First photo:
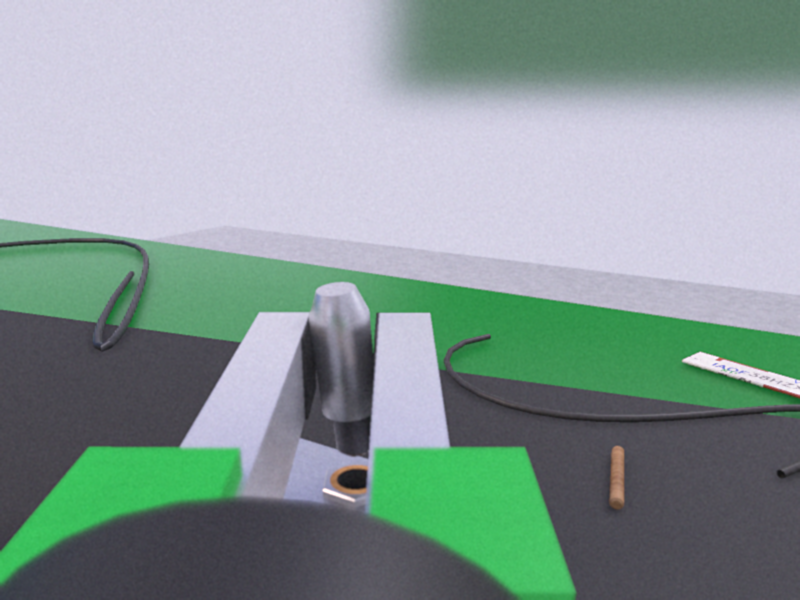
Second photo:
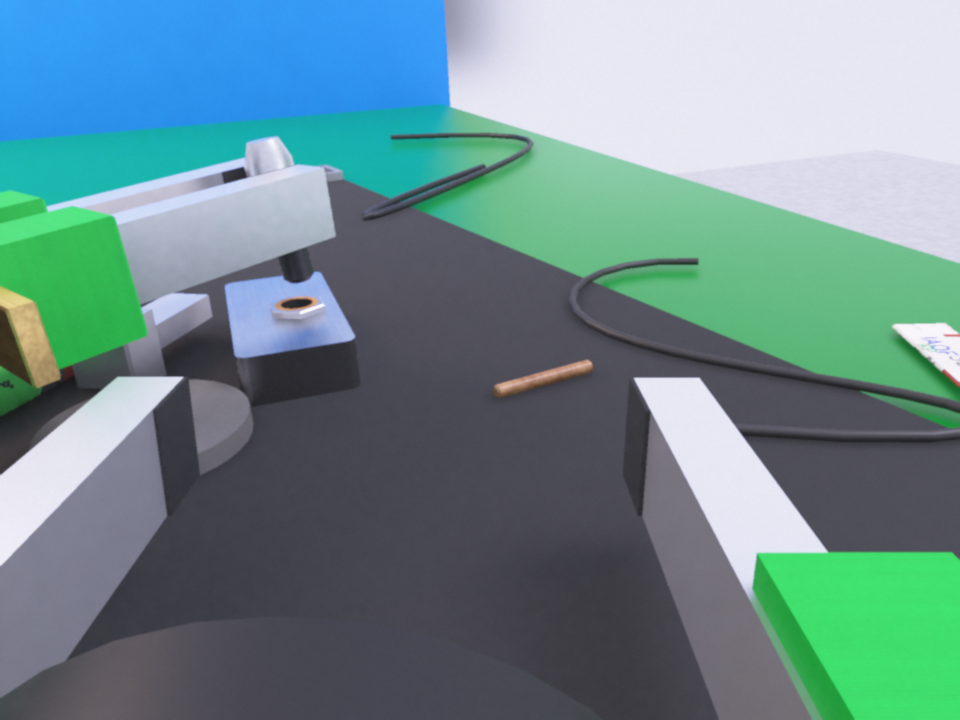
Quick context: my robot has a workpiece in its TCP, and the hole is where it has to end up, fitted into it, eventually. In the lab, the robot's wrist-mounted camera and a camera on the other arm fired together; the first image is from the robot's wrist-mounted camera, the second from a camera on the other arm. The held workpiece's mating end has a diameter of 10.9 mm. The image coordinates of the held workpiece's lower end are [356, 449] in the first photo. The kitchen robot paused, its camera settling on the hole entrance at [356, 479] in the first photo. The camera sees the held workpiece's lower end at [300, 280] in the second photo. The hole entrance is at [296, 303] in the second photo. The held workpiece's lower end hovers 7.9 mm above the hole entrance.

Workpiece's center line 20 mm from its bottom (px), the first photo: [348, 387]
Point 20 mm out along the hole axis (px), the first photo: [355, 415]
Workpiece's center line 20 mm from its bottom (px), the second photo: [285, 224]
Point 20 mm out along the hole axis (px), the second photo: [288, 248]
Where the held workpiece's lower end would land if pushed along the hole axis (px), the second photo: [303, 301]
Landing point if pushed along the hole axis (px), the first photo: [356, 473]

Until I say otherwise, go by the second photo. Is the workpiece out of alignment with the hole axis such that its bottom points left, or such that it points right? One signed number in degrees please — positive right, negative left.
+7

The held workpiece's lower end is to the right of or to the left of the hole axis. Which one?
Right

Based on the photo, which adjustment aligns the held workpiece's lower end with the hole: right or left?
Left

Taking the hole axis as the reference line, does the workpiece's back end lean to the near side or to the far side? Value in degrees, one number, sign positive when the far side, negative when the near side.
+2

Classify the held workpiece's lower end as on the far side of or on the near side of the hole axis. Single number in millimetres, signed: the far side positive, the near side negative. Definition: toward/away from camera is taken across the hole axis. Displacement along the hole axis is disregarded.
+1.7

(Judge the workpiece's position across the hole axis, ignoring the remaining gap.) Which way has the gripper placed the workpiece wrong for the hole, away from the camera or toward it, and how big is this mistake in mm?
Away from the camera, 1.7 mm.
